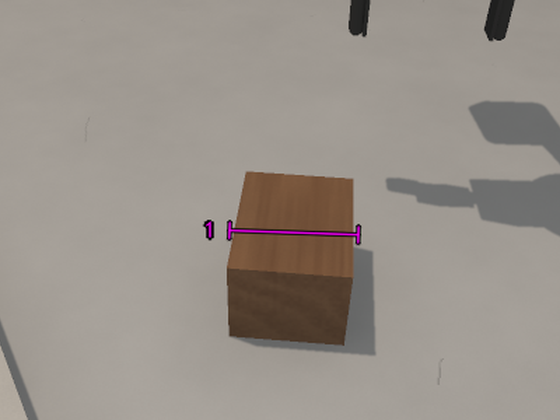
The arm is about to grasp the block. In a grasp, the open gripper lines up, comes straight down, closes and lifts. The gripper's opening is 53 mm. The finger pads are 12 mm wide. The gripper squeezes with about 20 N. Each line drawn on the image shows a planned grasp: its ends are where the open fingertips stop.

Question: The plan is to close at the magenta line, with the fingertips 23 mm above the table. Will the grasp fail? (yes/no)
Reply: no
